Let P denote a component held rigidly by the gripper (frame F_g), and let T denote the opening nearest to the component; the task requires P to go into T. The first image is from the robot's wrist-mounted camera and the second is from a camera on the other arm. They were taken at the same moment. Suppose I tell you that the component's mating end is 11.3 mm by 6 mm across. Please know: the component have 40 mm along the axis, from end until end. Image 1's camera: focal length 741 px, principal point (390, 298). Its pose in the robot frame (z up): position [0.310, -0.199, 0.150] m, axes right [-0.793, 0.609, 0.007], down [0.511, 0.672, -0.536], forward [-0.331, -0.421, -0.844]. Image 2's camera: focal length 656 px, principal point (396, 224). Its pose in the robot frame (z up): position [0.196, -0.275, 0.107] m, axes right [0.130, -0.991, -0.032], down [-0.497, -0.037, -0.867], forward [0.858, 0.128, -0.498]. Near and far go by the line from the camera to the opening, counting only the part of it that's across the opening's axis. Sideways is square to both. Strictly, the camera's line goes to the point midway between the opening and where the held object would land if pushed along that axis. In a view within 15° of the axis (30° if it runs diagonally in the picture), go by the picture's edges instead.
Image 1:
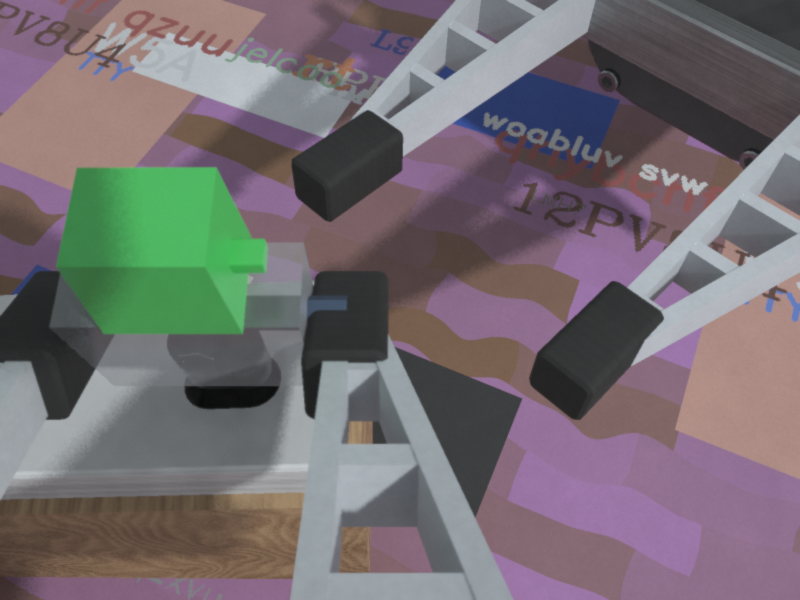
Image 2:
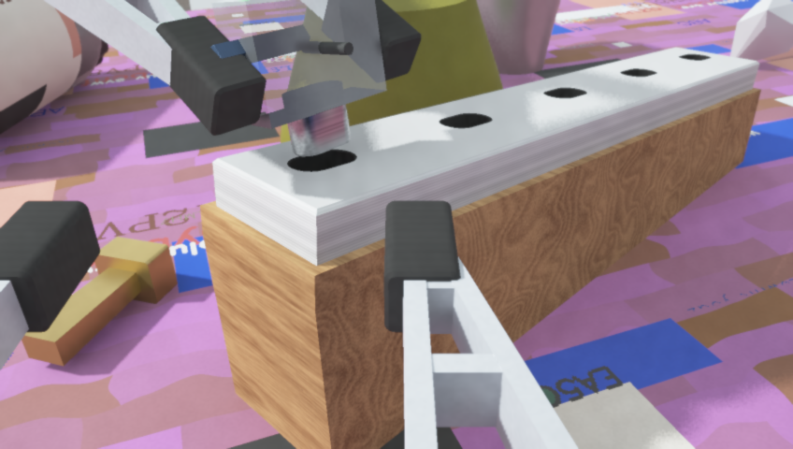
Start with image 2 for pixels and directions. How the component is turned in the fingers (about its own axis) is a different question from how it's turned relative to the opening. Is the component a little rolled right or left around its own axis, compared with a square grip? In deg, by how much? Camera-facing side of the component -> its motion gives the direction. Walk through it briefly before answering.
Across its tip, its midline runs from (298, 155) to (345, 137)
Square in the fingers, that would run from (298, 155) to (345, 137)
So it's rolled about 0°
Answer: 0°

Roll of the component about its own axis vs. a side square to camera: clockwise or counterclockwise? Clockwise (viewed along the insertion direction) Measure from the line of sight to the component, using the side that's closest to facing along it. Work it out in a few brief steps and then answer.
Across its tip, its midline runs from (298, 155) to (345, 137)
Square to the camera, that would run from (292, 151) to (352, 141)
So it's rolled about 36° counterclockwise
Answer: counterclockwise

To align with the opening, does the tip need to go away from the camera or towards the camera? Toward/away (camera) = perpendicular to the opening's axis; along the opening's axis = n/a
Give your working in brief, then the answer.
Image 2: tip at (322, 146), opening at (322, 160)
Image 1: tip at (230, 368), opening at (232, 381)
Let g be the gap along the axis, d the offset away from image 2's camera, and s the offset to the right in image 2
s ≈ 0.0 mm
In image 2 it looks 2.3 mm out along the axis: 0.94 g + 0.35 d = 2.3
In image 1 it looks 0.6 mm across the axis (right is positive): -0.96 d - 0.29 s = 0.6
Solving: g = 2.7 mm, d = -0.6 mm
Answer: away

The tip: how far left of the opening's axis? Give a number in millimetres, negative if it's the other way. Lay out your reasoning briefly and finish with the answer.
Tip at (322, 146), opening at (322, 160)
Gap along the axis ≈ 2.7 mm
Pushed straight in, it lands at (322, 161)
Its miss has a component of 0.2 px right
Scale that way ≈ 5.7 px/mm
Offset = 0.2 / 5.7 = 0.0 mm
Answer: 0.0

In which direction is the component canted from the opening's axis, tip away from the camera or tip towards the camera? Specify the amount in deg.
towards, 3°

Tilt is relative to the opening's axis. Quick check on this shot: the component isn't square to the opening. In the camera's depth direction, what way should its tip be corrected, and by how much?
Away from the camera, 3°
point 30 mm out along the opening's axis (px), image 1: (152, 251)
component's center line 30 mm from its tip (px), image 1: (169, 266)
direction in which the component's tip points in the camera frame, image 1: [0.00, 0.41, 0.91]
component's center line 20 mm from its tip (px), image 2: (301, 28)
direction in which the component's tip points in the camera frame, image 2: [0.12, 0.91, 0.40]
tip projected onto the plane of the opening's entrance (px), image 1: (235, 377)
